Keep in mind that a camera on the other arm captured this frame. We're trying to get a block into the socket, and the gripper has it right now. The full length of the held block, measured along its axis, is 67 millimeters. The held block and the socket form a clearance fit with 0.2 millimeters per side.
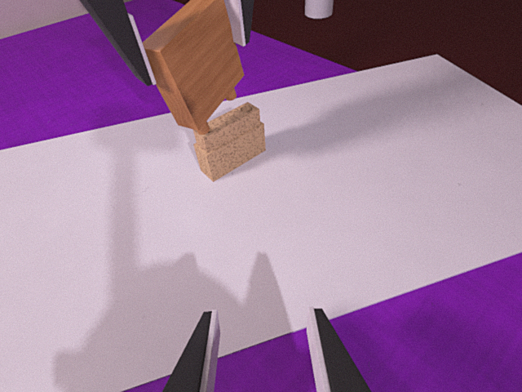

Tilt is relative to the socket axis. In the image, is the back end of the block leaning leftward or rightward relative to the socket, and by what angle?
Leftward, 9°

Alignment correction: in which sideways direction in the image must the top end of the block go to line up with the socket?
Right

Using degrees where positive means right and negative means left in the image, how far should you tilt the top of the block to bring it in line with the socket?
9°

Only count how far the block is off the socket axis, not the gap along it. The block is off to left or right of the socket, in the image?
Left

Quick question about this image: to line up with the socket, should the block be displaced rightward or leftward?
It should be displaced rightward.

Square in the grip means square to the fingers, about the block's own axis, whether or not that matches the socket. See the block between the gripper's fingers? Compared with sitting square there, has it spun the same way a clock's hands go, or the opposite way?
It has spun the opposite way to a clock's hands, by 20°.

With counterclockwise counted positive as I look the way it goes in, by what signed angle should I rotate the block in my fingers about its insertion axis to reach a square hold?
-20°

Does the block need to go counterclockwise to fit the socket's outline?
No

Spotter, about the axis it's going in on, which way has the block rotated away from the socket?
Counterclockwise

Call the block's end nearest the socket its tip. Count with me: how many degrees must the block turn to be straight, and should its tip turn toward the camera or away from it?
5 degrees, toward the camera.

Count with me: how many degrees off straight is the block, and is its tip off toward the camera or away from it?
5 degrees, away from the camera.
